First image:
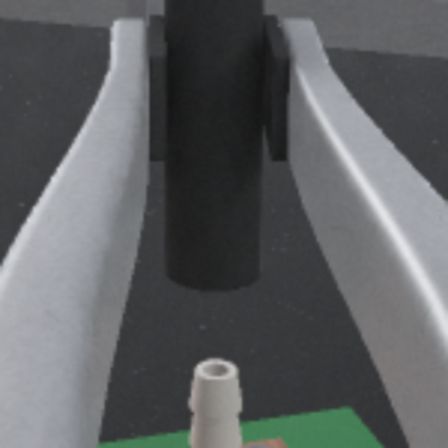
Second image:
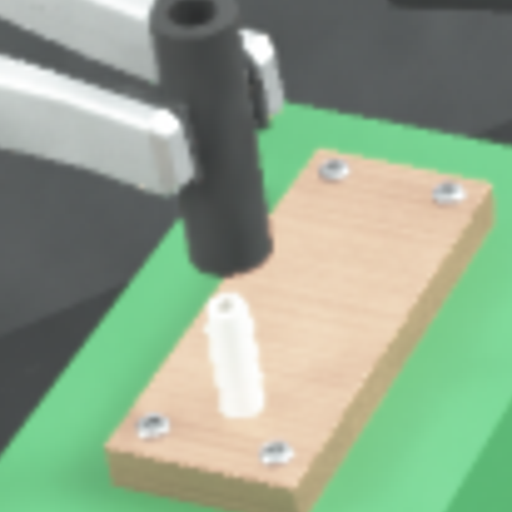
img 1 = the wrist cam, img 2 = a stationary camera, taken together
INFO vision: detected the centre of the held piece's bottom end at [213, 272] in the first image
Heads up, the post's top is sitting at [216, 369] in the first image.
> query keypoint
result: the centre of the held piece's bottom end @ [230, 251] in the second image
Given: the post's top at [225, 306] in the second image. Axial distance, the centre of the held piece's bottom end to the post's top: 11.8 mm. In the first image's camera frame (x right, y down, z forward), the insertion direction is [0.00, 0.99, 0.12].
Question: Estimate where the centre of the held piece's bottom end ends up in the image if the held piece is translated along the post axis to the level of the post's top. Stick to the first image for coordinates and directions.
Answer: [212, 359]
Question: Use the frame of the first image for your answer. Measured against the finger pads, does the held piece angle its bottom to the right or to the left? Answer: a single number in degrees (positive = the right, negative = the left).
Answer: 0
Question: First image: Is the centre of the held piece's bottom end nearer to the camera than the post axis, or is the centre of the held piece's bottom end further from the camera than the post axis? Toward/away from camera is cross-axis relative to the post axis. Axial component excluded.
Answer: Further
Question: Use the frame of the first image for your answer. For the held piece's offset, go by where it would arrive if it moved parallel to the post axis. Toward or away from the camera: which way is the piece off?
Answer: Away from the camera
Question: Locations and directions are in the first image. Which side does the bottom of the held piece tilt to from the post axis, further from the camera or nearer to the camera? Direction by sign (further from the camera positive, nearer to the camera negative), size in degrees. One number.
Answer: 0
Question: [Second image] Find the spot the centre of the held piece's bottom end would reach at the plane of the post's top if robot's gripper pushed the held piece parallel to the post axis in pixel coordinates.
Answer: [240, 311]
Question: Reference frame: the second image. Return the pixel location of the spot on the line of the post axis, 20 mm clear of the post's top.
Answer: [208, 204]
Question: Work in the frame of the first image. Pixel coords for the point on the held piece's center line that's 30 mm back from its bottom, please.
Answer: [213, 43]
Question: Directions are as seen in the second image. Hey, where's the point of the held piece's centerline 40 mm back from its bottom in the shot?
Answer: [196, 37]
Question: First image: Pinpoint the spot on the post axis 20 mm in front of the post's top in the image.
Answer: [217, 219]
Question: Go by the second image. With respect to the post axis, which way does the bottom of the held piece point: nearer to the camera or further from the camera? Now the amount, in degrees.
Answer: 0°
